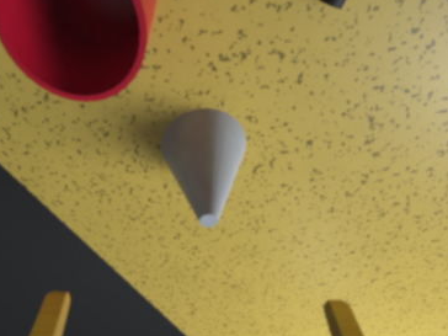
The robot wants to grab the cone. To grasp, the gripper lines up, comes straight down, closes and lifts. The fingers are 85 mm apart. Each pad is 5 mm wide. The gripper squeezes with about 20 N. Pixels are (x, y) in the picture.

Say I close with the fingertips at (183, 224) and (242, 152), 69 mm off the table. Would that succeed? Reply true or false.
true
